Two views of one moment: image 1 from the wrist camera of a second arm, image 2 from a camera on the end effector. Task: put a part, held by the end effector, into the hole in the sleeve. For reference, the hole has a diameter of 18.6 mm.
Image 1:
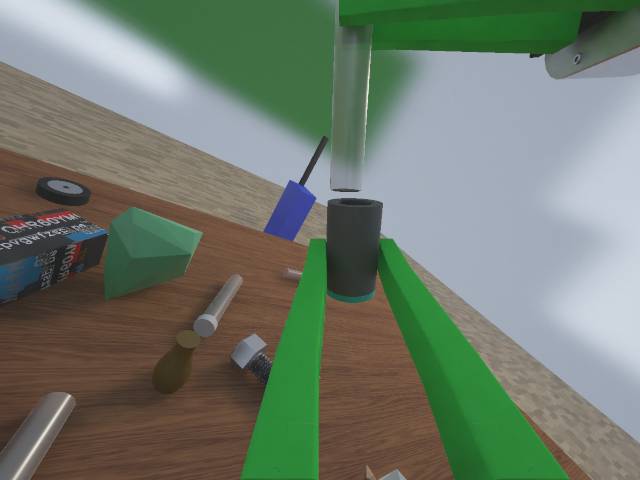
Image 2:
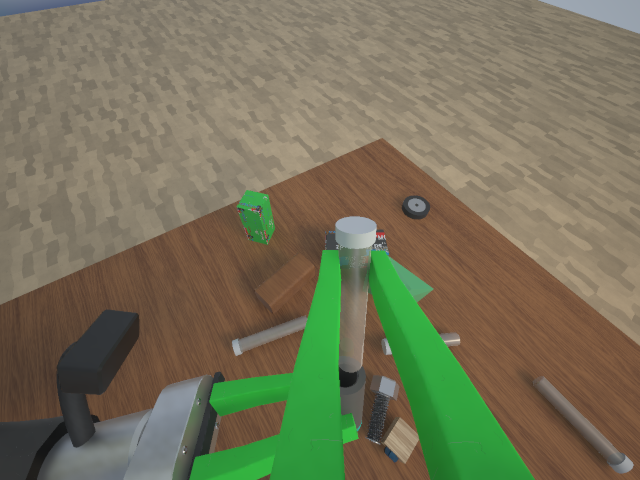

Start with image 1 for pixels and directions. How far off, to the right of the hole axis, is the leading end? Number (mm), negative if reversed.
-5

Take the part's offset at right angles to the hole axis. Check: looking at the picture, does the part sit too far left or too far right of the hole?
Too far left

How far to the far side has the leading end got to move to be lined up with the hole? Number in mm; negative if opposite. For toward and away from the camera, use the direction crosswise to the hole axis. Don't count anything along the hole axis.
-4

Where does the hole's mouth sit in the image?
[354, 202]

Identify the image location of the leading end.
[345, 190]

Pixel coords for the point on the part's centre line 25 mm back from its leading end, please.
[348, 143]

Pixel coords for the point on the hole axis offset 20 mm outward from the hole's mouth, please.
[357, 164]

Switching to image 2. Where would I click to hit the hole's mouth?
[344, 374]

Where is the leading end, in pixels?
[349, 362]

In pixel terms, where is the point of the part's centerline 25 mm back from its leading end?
[350, 337]

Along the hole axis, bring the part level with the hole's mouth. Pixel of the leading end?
[349, 367]

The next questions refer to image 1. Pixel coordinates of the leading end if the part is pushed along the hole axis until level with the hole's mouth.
[345, 200]

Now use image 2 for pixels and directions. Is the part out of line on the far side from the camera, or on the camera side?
On the far side from the camera, 6 mm.

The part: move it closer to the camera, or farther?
Closer
